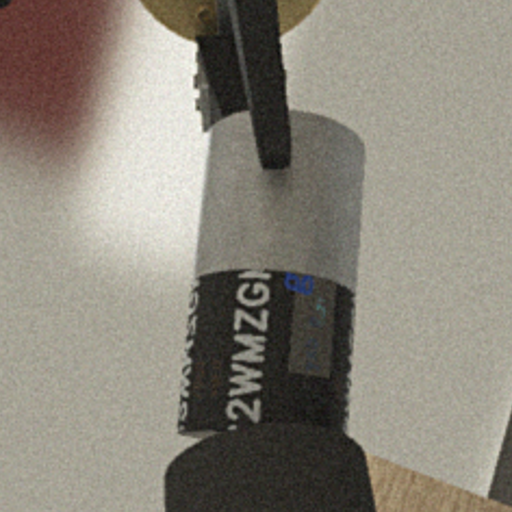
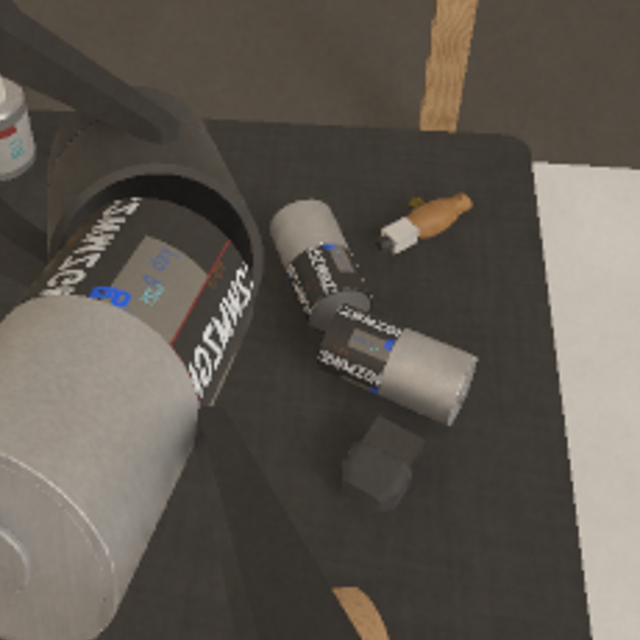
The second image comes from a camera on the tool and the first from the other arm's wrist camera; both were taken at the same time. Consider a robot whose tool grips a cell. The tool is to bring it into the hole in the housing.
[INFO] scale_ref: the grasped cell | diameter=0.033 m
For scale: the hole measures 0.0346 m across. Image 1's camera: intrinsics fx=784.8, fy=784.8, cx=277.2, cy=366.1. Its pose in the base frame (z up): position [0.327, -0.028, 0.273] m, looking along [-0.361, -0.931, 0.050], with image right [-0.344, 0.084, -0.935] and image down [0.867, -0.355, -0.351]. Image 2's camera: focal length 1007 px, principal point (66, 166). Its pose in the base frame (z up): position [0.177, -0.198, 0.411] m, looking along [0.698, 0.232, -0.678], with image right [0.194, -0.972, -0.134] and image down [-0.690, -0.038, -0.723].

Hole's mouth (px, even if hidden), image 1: (266, 475)
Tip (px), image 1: (261, 441)
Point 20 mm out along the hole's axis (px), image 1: (256, 386)
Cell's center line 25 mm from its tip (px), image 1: (271, 316)
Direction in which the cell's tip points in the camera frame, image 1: [-0.08, 0.98, -0.17]
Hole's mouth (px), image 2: (155, 266)
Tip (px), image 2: (159, 282)
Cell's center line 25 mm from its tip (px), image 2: (103, 371)
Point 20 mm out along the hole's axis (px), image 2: (167, 317)
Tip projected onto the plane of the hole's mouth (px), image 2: (155, 265)
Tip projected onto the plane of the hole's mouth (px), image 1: (265, 475)

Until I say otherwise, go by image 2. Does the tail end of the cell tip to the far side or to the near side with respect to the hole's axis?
Far side

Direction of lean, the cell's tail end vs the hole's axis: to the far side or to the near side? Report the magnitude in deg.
4.1° to the far side

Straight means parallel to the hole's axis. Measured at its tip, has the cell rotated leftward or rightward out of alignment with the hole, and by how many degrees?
Rightward, 26.6°

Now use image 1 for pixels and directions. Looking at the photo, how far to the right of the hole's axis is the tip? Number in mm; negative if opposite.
0
